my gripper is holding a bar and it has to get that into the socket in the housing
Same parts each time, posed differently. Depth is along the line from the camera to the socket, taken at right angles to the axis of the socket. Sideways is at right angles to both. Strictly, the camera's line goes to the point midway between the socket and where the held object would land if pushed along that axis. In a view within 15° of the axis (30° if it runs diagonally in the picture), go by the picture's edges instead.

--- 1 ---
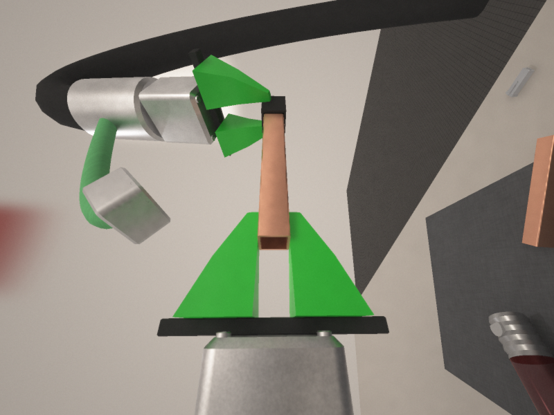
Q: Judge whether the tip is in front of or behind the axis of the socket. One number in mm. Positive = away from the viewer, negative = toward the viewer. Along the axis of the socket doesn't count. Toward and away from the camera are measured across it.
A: 0.0
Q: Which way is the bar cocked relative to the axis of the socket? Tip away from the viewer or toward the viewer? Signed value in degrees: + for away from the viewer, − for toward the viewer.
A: 0
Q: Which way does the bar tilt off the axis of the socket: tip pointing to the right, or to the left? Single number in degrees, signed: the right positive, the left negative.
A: 0
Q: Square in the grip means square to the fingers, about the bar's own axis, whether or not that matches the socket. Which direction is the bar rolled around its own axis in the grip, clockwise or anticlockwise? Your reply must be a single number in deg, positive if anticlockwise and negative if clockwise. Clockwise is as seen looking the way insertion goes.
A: 0
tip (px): (273, 123)

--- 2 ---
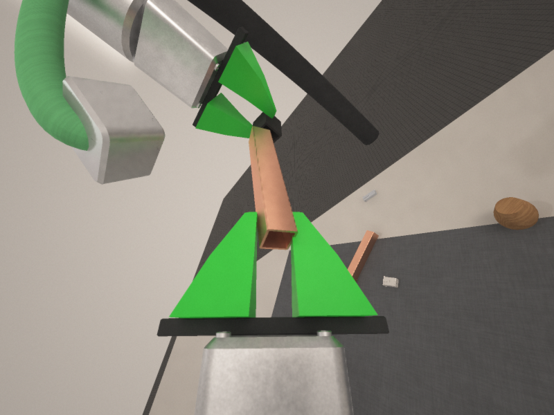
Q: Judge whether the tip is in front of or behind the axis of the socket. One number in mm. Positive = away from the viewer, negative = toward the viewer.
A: -6.4
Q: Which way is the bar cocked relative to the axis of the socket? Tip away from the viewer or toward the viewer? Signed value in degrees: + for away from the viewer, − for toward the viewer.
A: 8
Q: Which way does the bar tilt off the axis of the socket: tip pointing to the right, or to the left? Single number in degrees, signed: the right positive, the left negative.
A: -7
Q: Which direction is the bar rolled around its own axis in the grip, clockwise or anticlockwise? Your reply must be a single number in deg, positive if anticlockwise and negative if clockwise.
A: -17
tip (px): (259, 136)

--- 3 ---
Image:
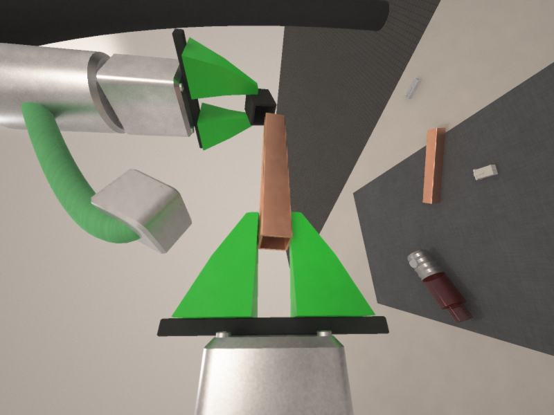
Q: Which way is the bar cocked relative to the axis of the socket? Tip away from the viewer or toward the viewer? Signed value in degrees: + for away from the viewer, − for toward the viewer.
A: 12
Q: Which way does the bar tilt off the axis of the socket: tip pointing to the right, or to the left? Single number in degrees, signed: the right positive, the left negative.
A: 14
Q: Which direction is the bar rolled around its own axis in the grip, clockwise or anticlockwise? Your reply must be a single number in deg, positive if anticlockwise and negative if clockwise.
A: -9
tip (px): (274, 123)

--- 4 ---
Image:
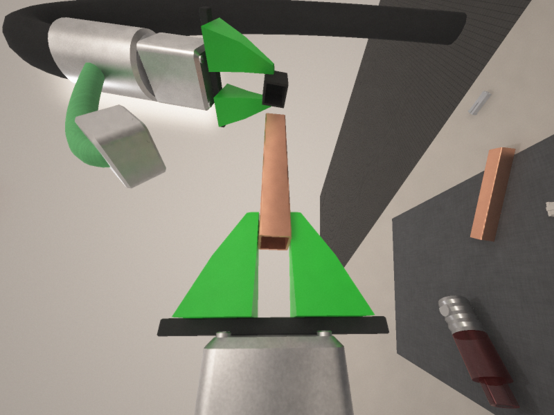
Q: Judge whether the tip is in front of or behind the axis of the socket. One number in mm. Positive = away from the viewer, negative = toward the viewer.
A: 10.2
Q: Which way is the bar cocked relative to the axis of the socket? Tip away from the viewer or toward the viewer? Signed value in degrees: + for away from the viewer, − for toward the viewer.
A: 0
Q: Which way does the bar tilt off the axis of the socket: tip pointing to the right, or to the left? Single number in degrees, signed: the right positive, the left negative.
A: 0
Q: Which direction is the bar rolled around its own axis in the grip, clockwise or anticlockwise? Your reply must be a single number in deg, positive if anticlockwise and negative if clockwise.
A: -5
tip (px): (274, 123)

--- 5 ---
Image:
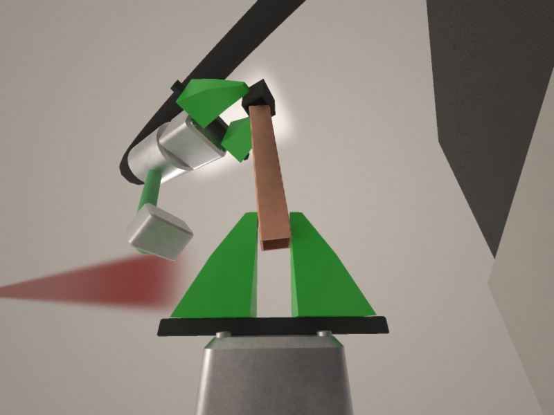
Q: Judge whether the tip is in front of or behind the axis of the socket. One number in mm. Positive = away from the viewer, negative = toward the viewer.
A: 1.4
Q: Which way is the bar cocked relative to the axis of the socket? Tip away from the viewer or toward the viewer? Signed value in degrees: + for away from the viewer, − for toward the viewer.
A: -3
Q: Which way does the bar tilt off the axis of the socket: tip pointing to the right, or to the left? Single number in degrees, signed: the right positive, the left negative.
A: -6
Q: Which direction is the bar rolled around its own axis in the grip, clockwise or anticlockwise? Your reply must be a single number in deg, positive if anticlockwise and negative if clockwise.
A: 0
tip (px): (259, 115)
